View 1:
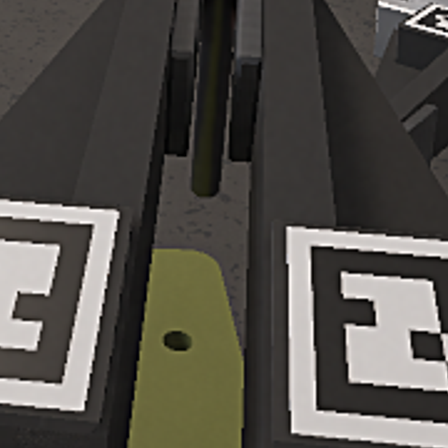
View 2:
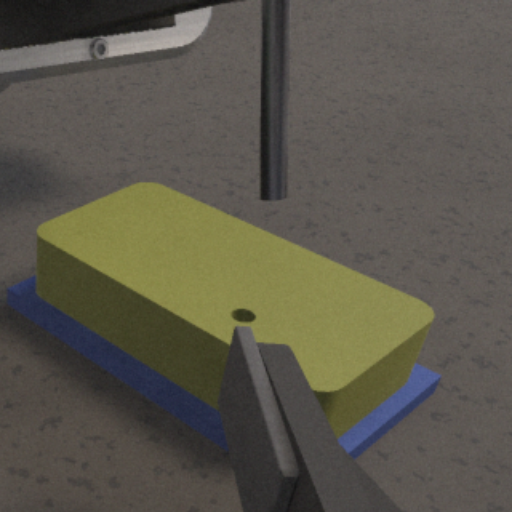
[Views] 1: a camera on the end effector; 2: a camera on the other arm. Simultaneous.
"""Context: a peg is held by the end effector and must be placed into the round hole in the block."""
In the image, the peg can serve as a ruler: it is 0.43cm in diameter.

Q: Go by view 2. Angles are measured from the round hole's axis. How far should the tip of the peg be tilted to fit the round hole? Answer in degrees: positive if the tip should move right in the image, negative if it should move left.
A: -11°
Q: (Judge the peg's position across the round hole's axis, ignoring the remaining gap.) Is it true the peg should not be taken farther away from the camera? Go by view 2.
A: No
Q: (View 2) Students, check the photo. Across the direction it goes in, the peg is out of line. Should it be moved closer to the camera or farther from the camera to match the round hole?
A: Farther
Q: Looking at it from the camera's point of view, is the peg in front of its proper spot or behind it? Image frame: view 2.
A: front
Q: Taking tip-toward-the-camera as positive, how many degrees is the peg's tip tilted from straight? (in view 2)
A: 14 degrees
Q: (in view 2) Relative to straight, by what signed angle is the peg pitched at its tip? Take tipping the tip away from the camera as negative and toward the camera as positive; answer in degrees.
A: +14°
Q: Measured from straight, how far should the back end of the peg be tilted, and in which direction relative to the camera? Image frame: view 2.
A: 14°, toward the camera
